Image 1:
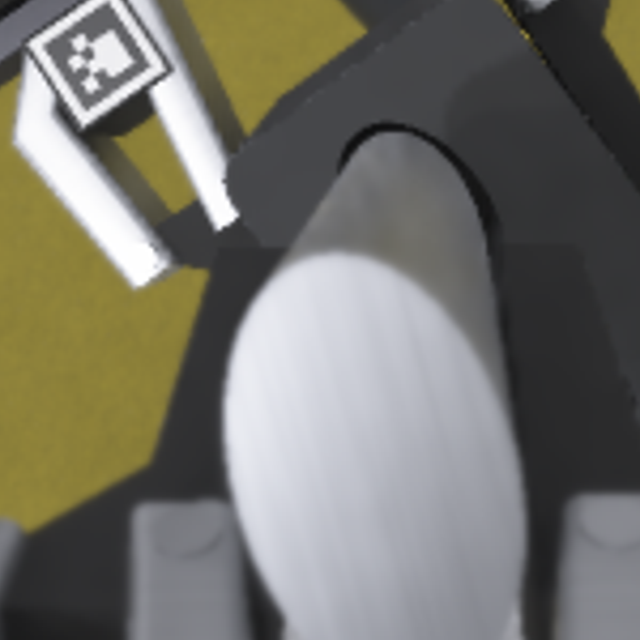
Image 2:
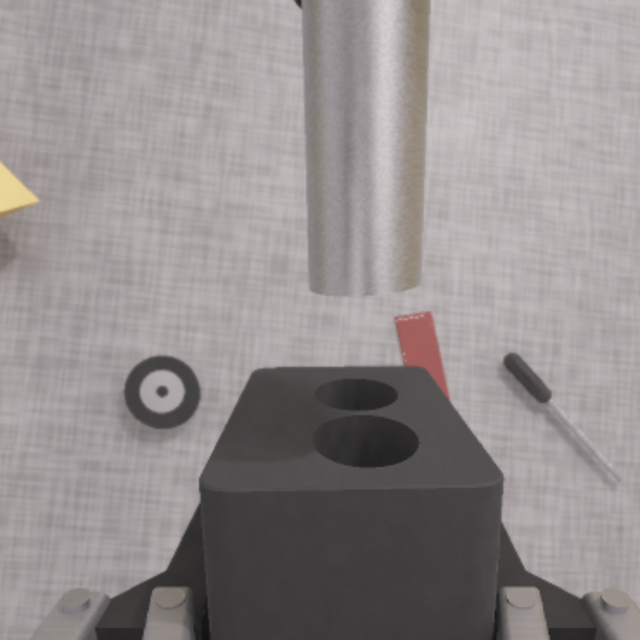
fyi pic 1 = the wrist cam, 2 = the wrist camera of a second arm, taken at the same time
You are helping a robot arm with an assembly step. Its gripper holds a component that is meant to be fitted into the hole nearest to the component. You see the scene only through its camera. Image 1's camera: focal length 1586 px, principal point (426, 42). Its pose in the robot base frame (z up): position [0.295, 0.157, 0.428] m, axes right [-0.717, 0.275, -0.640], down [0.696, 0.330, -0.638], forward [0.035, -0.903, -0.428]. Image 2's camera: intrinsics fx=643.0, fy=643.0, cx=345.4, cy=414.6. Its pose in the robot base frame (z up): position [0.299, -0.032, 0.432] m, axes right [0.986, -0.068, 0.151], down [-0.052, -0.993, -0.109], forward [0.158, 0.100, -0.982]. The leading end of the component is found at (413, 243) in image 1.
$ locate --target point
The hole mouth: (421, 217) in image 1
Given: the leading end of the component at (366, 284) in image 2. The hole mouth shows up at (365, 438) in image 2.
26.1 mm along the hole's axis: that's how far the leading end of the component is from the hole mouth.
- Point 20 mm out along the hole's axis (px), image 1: (423, 246)
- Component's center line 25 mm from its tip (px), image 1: (407, 280)
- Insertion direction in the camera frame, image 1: [-0.01, -0.06, 1.00]
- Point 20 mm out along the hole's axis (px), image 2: (365, 321)
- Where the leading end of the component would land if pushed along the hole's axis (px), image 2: (366, 441)
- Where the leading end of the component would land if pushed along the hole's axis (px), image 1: (412, 206)
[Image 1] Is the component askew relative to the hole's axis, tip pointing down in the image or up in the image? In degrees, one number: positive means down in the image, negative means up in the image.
2
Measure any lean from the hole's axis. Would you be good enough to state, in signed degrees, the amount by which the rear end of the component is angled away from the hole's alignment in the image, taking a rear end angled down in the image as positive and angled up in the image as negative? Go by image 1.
-2°
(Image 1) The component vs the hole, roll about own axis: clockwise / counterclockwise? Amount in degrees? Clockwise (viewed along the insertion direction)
21° clockwise
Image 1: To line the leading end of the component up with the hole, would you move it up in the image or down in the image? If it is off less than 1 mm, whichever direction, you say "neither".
Down
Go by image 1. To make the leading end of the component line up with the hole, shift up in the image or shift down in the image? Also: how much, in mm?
1.5 mm down
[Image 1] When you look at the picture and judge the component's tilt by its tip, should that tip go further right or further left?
The tip should go further left.
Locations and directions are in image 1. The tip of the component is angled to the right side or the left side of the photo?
It is angled to the right side.
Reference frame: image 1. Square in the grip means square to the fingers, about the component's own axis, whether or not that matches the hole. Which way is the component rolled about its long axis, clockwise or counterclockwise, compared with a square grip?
Counterclockwise
